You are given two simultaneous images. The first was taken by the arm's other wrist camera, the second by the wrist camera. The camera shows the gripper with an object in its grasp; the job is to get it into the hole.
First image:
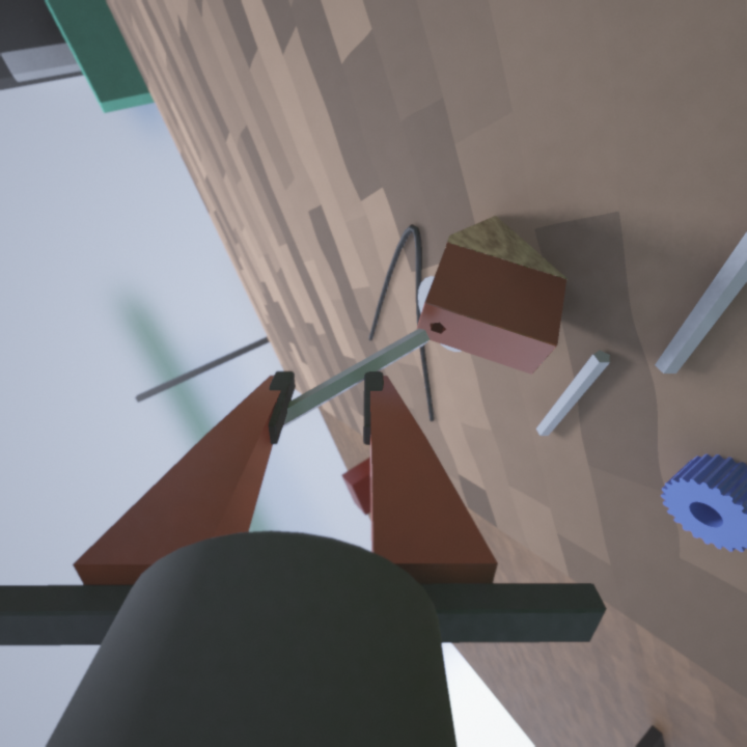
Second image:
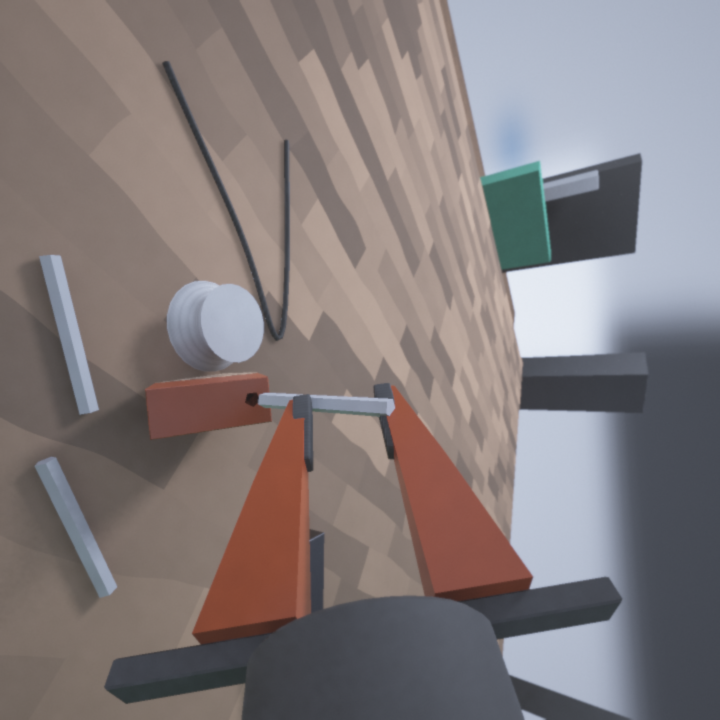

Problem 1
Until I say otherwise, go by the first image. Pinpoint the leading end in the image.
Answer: [423, 335]
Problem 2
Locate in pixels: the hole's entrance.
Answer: [437, 327]
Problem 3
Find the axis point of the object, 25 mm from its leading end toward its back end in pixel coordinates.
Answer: [379, 361]
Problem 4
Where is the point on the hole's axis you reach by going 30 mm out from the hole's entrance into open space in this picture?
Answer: [419, 381]
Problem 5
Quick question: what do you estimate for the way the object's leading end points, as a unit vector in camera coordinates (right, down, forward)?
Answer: [0.80, -0.47, 0.37]
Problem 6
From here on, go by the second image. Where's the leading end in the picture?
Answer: [263, 400]
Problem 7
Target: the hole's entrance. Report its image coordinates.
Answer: [252, 399]
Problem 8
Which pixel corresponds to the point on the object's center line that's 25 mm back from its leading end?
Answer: [300, 402]
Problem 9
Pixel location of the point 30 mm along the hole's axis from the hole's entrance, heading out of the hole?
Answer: [260, 406]
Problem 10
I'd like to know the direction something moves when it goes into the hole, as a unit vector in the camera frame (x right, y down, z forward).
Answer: [-0.39, -0.02, 0.92]
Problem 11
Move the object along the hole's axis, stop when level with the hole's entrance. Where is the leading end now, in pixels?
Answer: [261, 398]
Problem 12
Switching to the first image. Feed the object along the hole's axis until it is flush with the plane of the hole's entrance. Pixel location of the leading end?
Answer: [427, 324]
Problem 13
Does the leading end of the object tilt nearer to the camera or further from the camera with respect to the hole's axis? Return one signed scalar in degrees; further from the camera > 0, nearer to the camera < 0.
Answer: 1.6
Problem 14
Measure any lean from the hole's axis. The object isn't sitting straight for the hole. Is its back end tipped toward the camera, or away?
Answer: Toward
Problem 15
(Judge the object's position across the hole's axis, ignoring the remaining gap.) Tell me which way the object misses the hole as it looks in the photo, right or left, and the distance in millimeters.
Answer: Left, 4.7 millimeters
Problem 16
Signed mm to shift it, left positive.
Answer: -4.7 mm
